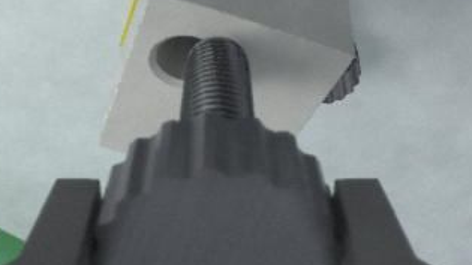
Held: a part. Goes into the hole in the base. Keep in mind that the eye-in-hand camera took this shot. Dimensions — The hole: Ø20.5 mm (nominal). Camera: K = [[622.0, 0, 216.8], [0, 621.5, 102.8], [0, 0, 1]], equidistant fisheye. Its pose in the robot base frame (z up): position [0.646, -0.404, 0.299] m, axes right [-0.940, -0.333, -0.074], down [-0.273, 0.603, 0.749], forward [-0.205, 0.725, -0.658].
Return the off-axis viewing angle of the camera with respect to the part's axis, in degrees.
25°
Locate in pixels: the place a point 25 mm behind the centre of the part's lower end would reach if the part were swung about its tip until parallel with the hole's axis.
(210, 127)
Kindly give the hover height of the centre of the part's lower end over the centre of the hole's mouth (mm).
3 mm
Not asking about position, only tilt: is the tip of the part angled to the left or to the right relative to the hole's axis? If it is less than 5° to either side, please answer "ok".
ok
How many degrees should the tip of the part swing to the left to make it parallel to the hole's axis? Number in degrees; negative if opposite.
-2
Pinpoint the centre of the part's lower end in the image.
(217, 64)
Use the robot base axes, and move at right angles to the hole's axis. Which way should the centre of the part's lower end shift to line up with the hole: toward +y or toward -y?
+y
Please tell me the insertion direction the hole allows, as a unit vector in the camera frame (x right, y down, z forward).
[0.07, -0.75, 0.66]
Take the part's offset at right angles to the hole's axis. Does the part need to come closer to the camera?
No.
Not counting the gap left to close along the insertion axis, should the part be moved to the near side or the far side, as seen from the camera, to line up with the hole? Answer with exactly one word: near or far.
far
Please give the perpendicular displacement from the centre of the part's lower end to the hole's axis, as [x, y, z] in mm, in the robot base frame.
[8.3, 6.7, 0.0]
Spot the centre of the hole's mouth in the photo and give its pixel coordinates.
(186, 63)
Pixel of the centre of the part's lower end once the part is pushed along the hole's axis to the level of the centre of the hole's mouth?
(218, 57)
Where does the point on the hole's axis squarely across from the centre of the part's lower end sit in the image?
(185, 70)
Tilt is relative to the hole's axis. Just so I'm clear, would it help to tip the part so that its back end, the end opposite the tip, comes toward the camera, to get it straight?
No
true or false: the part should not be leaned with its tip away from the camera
true
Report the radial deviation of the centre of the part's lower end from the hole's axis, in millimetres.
11 mm
